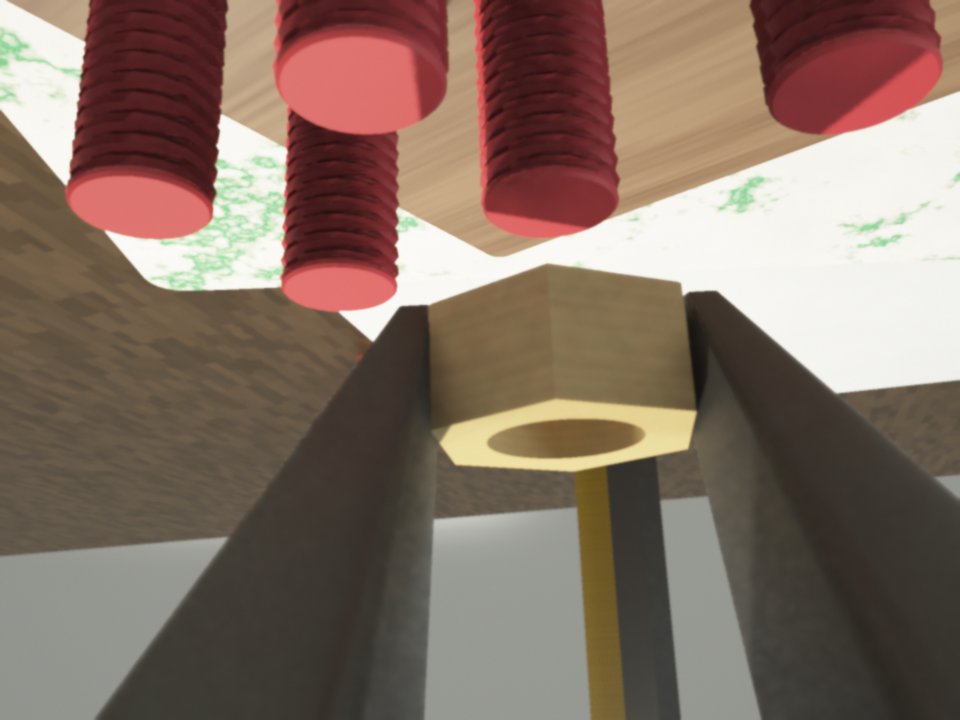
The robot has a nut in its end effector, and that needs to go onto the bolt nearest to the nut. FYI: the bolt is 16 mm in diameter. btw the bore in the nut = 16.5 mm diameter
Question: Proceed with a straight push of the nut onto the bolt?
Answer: Yes. It's lined up and straight, so slide it straight on.
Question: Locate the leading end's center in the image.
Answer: [557, 318]
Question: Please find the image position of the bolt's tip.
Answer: [550, 209]
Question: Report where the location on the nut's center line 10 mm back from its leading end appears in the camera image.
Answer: [563, 406]
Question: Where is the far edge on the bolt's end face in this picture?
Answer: [552, 237]
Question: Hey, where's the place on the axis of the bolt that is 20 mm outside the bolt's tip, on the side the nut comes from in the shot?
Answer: [561, 377]
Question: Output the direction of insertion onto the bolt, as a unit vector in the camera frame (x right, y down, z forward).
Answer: [-0.03, -0.94, 0.33]
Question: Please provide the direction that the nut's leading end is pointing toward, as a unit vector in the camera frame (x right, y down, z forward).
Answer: [-0.03, -0.94, 0.33]
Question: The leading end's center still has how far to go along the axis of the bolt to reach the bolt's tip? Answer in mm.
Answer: 13.2 mm
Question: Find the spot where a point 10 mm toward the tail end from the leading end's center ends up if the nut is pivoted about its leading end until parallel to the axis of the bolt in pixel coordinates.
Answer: [563, 406]
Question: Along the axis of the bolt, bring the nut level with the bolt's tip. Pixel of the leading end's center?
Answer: [551, 209]
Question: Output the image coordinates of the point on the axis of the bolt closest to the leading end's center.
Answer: [557, 317]
